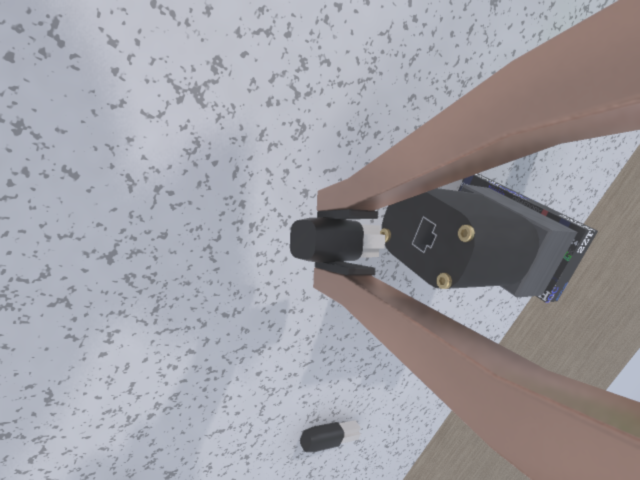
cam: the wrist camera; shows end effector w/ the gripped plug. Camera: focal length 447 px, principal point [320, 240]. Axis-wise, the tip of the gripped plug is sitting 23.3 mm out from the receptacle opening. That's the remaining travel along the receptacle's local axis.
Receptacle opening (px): [423, 234]
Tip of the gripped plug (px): [372, 240]
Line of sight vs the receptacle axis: 42 deg
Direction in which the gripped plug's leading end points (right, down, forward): [0.61, 0.01, 0.79]
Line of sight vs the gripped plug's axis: 31 deg
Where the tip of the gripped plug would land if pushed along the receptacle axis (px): [415, 242]
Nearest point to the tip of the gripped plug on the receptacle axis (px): [380, 232]

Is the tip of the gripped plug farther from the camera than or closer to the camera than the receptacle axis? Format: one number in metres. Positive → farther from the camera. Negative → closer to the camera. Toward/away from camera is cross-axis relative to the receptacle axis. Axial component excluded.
0.0041

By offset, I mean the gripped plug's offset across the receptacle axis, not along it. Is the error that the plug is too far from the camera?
Yes

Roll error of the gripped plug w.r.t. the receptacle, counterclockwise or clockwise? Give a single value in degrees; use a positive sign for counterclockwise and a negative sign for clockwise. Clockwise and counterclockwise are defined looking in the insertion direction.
26

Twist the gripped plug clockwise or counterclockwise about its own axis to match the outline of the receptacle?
Clockwise

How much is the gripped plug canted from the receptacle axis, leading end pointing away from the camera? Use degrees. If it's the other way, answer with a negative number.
17

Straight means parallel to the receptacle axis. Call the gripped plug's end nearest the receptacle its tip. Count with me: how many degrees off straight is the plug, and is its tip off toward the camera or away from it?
17 degrees, away from the camera.
